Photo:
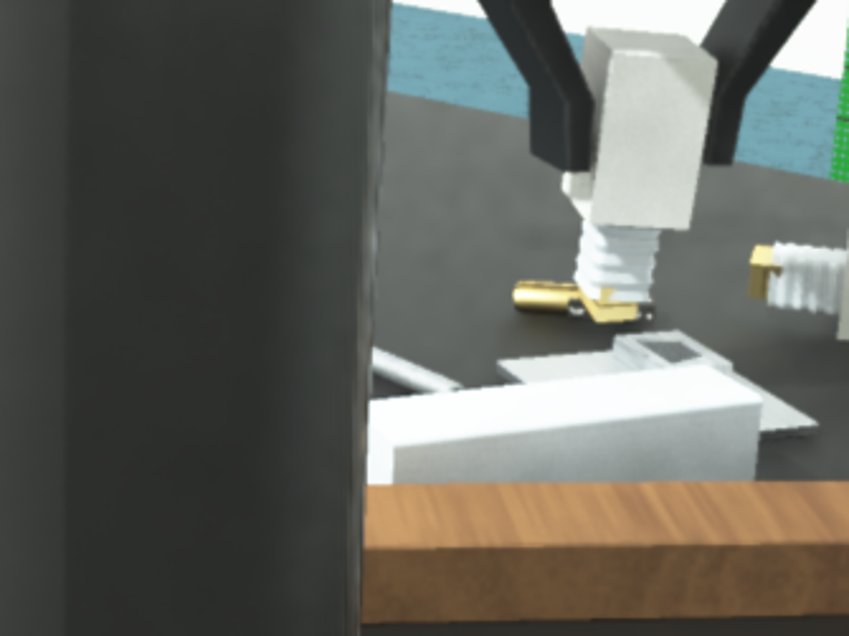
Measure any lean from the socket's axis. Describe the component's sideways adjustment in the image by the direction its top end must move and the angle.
Left, 4.4°
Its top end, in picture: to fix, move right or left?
left
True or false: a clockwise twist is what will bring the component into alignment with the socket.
False
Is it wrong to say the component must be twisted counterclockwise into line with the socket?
No
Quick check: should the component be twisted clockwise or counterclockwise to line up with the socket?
counterclockwise
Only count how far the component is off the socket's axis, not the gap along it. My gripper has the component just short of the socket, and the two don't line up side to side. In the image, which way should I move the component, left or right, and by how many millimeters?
Right, 17.2 mm
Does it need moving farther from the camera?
Yes.
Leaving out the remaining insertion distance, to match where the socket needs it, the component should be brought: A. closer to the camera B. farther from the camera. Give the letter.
B
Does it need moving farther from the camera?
Yes.
